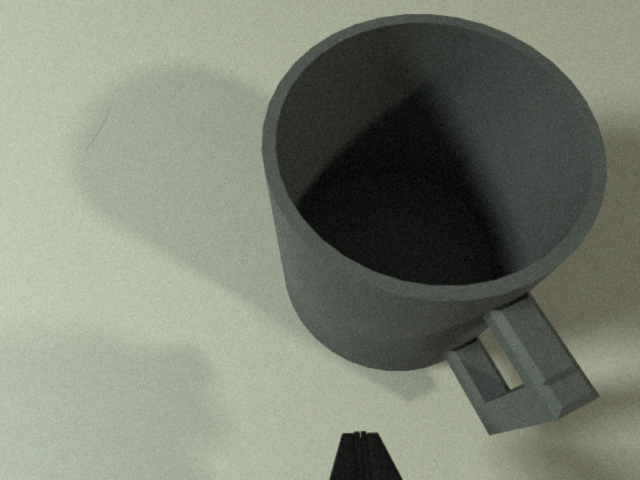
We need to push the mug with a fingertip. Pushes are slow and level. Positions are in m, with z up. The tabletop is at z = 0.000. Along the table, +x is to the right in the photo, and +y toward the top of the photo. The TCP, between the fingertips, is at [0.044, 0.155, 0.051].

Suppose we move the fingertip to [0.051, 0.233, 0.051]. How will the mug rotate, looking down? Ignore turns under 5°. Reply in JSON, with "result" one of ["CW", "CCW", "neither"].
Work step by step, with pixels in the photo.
The push goes from [359, 447] to [371, 185].
In the photo, it goes mostly up.
The center of mass is at [411, 238]. Projected to the push's height, it's at [419, 217].
The push's line passes left of the center of mass.
Pushing up, left of the center of mass, turns it clockwise.
Answer: {"result": "CW"}
